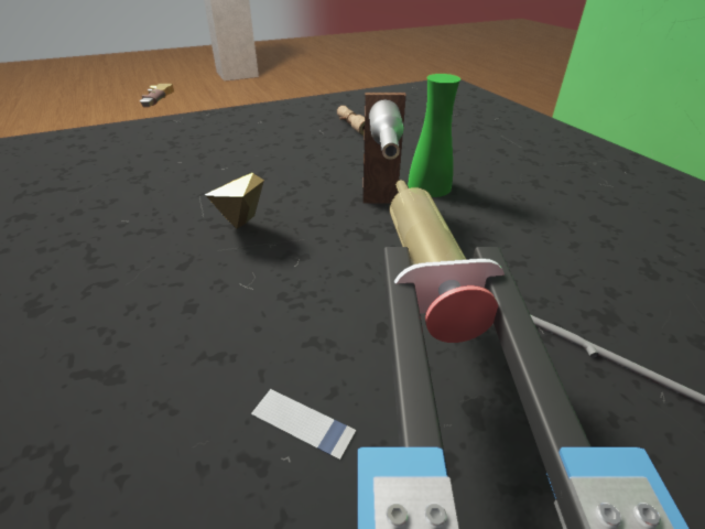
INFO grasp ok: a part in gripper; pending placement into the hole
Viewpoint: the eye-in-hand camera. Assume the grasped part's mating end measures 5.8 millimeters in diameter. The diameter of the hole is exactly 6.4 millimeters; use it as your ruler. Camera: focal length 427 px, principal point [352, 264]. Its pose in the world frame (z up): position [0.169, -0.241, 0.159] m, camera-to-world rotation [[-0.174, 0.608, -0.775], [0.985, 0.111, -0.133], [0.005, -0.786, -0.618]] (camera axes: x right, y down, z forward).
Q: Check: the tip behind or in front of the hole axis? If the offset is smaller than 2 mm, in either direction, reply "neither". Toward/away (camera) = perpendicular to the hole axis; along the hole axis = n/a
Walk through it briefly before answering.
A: Tip at [400, 184], hole at [390, 151]
Gap along the axis ≈ 18.7 mm
Pushed straight in, it lands at [397, 168]
Its miss has a component of 18.4 px away from the viewer
Scale that way ≈ 1.7 px/mm
Offset = 18.4 / 1.7 = 10.8 mm
=> behind
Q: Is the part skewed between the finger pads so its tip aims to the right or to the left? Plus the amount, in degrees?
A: 7° left
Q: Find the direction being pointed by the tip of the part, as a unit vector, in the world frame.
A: [-0.96, -0.29, -0.02]
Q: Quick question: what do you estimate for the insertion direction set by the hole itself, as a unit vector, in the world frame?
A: [-0.98, -0.17, 0.00]
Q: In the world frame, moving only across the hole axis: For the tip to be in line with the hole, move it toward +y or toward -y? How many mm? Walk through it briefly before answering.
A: Move to the right ≈ -1.9 mm, along [-0.17, 0.96, 0.23]
Move away from the viewer ≈ -10.8 mm, along [-0.04, 0.23, -0.97]
y: -1.9 × 0.96 + -10.8 × 0.23 = -4.3 mm
=> 4.3 mm -y
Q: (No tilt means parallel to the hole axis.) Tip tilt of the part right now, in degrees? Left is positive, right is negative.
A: +7°
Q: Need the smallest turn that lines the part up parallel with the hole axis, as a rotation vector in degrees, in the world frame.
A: [0, 1, -7]
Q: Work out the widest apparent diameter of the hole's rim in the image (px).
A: 12
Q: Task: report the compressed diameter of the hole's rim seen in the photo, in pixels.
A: 11
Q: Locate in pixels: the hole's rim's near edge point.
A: [389, 145]
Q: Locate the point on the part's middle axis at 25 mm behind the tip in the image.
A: [411, 208]
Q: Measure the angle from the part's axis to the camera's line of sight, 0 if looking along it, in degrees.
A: 30
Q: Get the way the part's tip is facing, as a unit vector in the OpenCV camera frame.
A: [-0.12, -0.60, 0.79]
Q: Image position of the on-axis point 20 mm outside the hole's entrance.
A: [393, 167]
